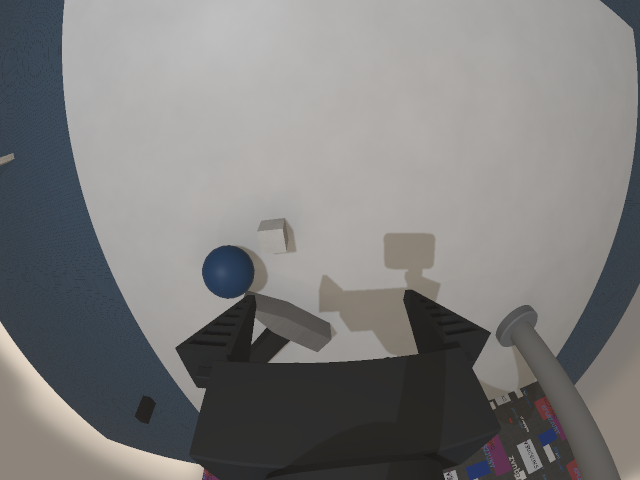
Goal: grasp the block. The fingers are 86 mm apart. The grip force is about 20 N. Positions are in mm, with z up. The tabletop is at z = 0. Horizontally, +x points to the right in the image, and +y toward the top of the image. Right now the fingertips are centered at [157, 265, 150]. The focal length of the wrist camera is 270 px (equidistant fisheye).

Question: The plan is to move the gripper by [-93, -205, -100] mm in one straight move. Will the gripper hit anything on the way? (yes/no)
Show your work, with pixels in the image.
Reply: Path of the gripper's tip: [331, 299] to [252, 368]
Height above the table: 150 mm to 50 mm
Nothing is in the way.
Answer: no

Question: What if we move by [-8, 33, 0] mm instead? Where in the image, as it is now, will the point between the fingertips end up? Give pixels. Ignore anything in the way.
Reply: [317, 247]

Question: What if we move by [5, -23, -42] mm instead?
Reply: [333, 286]

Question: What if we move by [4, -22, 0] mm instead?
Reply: [337, 325]

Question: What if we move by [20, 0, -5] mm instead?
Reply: [365, 292]
